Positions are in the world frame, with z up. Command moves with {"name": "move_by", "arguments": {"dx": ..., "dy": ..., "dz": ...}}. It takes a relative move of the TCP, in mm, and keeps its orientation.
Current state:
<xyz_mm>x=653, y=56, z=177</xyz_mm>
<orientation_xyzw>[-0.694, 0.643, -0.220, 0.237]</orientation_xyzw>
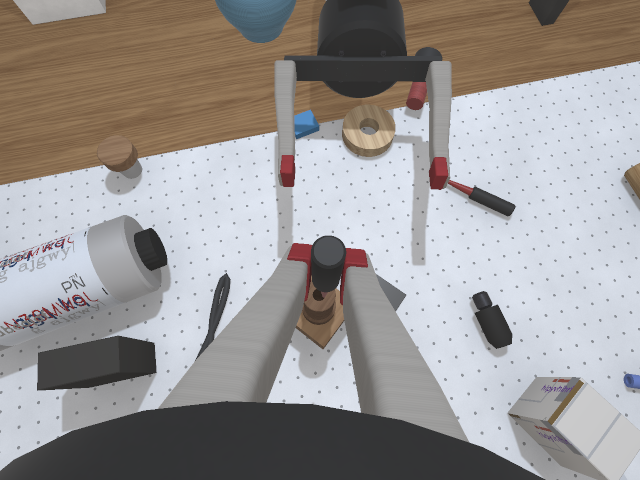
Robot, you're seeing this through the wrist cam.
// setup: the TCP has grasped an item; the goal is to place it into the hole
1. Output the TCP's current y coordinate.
56 mm
